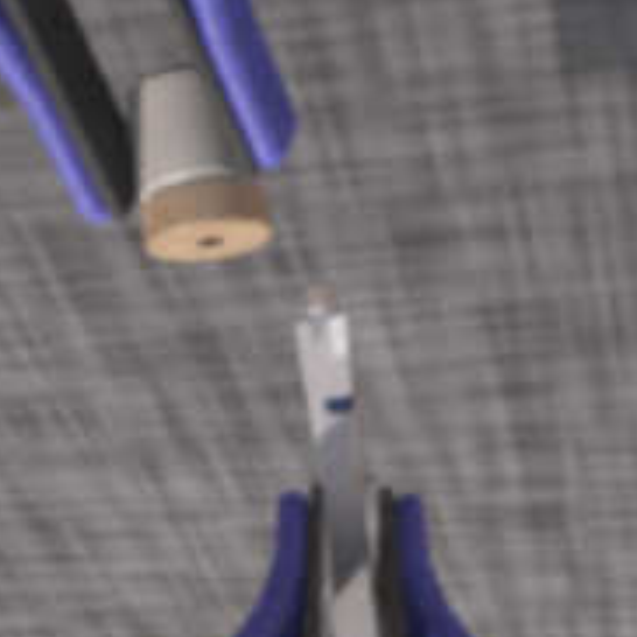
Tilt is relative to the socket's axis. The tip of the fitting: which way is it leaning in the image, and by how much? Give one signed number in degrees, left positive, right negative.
-3°

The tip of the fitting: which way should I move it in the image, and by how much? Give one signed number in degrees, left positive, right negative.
3°

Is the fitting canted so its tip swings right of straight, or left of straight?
Right

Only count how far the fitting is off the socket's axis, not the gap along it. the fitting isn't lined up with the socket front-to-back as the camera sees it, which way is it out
back, away from the camera

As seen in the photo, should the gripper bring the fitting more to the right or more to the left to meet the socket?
It should bring it more to the left.
